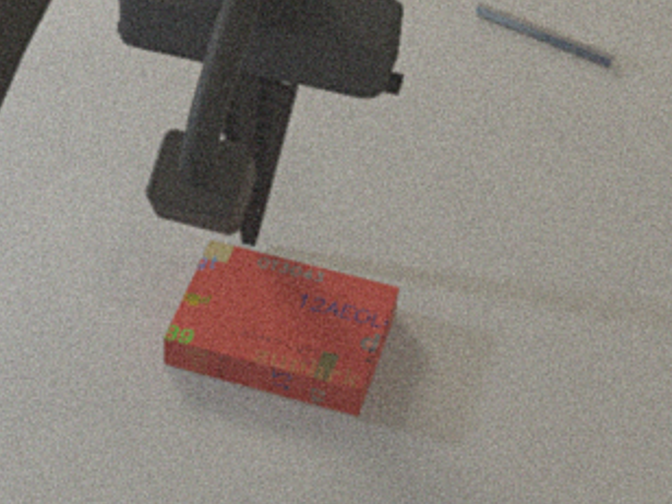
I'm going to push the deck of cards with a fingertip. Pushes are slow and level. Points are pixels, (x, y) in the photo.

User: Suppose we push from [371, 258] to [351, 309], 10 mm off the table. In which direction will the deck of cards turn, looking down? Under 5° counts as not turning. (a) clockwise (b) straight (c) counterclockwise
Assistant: a
